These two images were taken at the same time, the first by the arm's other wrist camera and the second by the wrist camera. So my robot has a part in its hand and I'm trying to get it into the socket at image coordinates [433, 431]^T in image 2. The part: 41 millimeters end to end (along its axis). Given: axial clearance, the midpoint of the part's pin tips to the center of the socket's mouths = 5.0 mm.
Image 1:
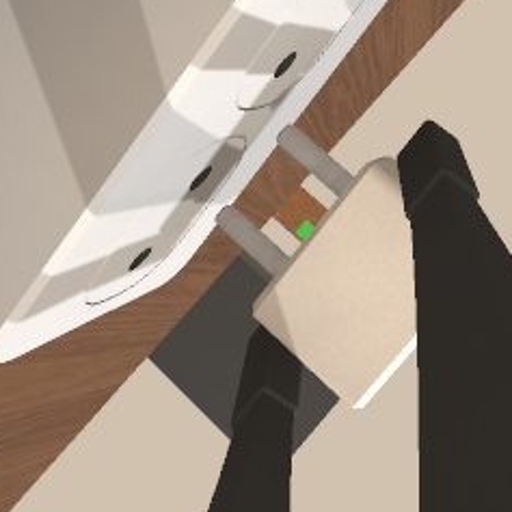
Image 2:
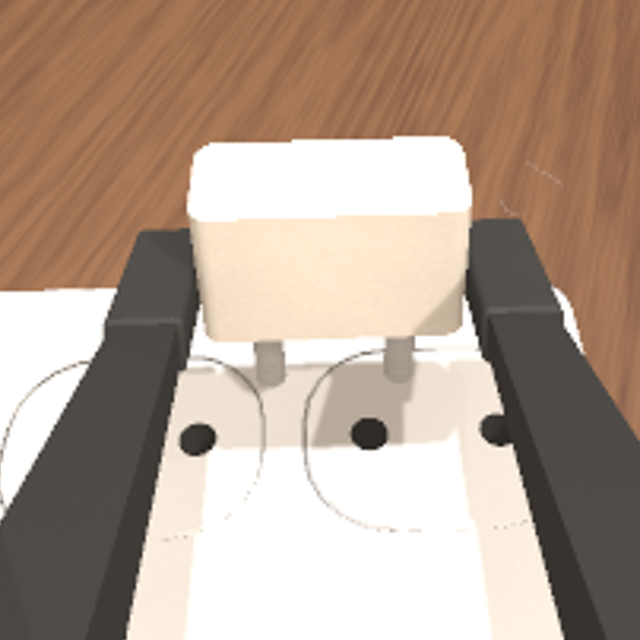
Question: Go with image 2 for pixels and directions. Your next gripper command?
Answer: Move the part 14.7 mm right and 5.6 mm toward the camera. Then guide it straight in.

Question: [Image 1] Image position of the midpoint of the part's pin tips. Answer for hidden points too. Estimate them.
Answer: (252, 172)

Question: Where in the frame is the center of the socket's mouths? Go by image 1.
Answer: (169, 219)

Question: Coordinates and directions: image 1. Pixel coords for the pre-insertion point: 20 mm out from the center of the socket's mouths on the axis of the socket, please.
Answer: (252, 296)

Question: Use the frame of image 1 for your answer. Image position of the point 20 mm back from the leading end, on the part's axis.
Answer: (335, 247)

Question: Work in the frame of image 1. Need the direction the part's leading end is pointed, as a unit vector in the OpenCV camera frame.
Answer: [-0.75, -0.63, 0.20]

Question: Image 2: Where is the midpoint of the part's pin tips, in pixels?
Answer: (335, 376)

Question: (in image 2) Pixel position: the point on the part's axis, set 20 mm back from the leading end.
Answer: (332, 284)

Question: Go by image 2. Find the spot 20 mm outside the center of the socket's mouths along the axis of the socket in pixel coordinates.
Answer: (439, 342)

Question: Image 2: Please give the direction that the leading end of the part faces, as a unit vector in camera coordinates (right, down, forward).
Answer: [0.02, 0.80, 0.59]

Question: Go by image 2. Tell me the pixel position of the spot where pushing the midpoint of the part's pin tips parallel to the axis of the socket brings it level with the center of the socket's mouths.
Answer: (335, 397)

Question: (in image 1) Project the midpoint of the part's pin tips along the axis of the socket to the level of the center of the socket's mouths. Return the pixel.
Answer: (231, 154)
